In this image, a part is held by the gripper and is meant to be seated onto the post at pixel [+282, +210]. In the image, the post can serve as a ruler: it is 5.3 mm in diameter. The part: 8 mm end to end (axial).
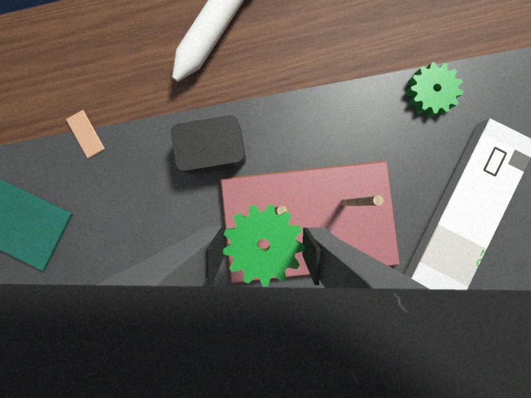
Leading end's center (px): [263, 242]
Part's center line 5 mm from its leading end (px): [263, 244]
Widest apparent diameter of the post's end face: 10 px
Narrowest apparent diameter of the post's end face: 10 px
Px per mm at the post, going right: 1.9
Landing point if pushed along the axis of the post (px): [263, 242]
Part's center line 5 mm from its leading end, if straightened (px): [263, 243]
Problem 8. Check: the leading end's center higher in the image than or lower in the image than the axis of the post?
Lower
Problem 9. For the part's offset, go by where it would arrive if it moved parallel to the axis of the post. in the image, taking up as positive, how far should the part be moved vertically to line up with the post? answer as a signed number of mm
+16 mm
